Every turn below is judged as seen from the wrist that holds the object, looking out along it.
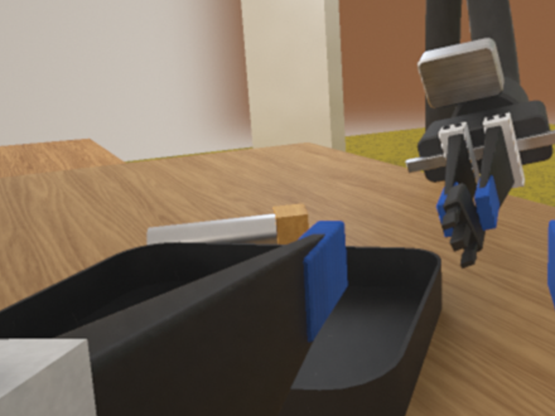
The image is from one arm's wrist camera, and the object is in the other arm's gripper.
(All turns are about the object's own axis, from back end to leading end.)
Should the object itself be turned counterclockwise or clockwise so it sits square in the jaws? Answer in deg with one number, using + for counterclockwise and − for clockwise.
10
